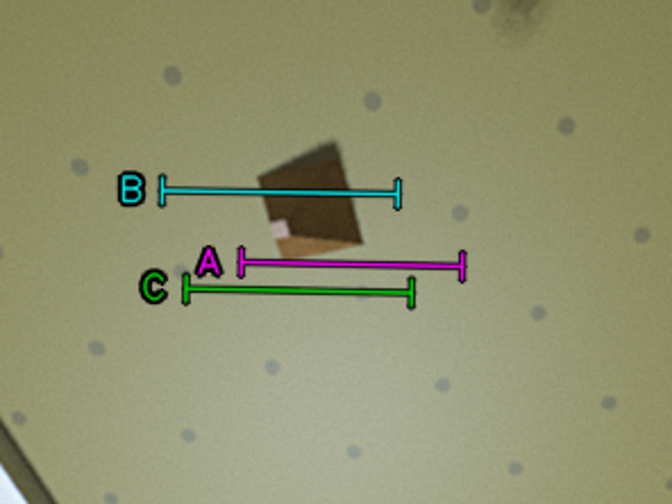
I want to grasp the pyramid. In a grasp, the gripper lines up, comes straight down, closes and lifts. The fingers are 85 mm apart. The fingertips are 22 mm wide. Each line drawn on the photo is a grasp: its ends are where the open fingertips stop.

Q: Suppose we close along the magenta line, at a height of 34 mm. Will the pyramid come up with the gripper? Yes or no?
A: No
